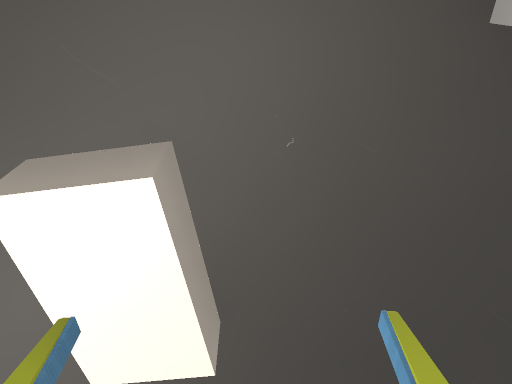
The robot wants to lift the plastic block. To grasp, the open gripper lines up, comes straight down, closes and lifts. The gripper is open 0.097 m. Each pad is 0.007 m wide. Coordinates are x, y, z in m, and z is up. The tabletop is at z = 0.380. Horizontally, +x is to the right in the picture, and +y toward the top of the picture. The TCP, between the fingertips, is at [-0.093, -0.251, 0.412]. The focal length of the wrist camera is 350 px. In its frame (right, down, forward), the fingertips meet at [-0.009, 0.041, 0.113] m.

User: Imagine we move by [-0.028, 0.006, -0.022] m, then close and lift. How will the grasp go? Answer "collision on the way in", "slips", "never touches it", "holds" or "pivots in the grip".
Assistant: holds

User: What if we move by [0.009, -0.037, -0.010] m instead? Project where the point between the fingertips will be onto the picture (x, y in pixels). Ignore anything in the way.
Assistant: [257, 362]

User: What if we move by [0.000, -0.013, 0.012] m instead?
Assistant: [228, 381]

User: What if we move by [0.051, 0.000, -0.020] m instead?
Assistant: [368, 275]

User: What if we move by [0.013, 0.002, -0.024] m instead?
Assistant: [265, 265]
